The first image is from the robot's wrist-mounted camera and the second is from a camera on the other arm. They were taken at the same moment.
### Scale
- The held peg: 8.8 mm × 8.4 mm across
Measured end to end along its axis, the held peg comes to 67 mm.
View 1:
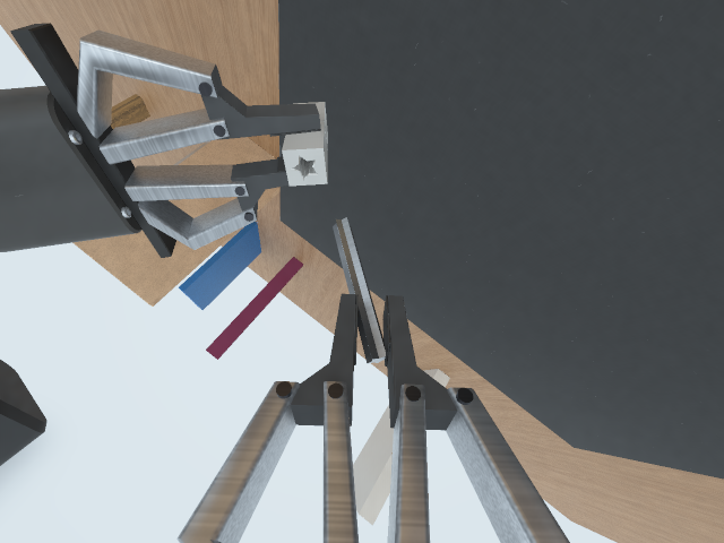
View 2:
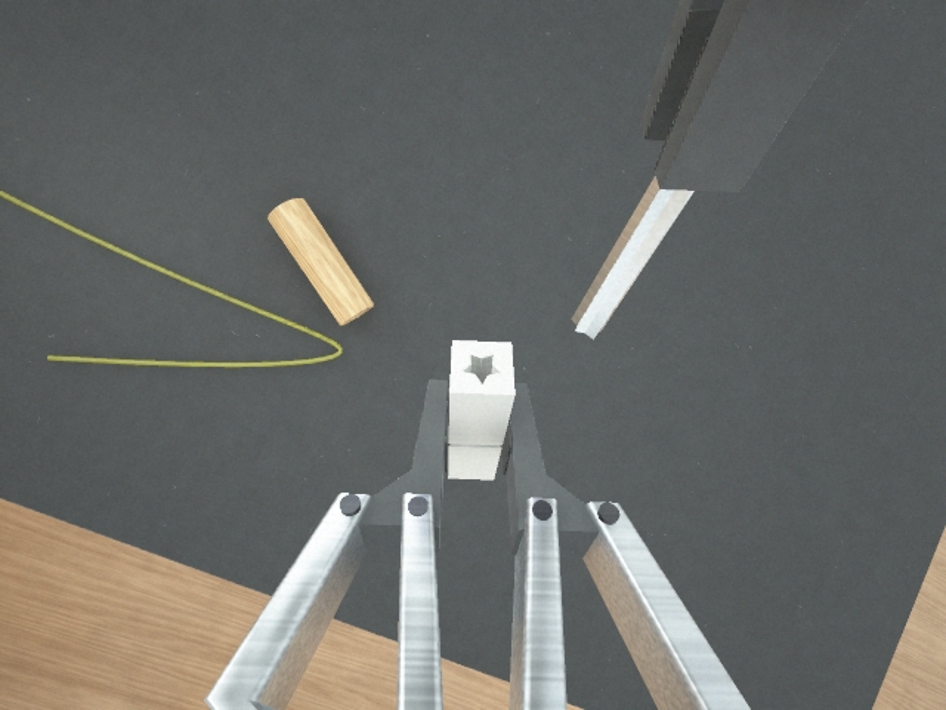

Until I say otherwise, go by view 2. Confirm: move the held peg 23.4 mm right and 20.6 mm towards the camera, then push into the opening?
Not yet. That move goes the wrong way. Tilt the held peg's tail end 11° left and 13° towards the camera, pivoting on its leading end. Twist it 17° clockwise, as seen from its tail end. Shift the held peg 23.4 mm left and 20.6 mm towards the camera. Then push it straight in.
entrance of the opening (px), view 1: (305, 167)
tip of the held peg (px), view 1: (341, 223)
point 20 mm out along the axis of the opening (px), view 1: (302, 193)
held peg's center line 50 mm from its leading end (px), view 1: (367, 318)
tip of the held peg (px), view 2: (585, 328)
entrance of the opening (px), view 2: (482, 366)
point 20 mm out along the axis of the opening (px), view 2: (488, 311)
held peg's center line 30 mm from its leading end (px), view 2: (647, 228)
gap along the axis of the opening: 1.8 mm
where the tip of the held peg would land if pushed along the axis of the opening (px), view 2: (583, 332)
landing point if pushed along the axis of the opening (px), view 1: (341, 220)
